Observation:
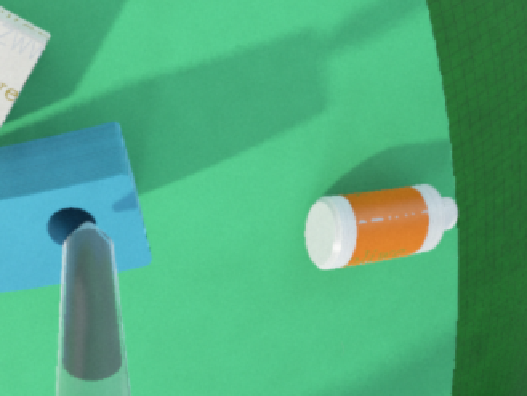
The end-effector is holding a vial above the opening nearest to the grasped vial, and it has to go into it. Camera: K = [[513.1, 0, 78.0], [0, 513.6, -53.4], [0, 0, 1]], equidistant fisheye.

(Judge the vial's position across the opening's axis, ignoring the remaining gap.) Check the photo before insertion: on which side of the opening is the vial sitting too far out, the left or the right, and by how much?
The right, 4.5 mm

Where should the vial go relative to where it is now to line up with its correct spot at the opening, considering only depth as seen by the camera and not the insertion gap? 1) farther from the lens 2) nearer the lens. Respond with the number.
1
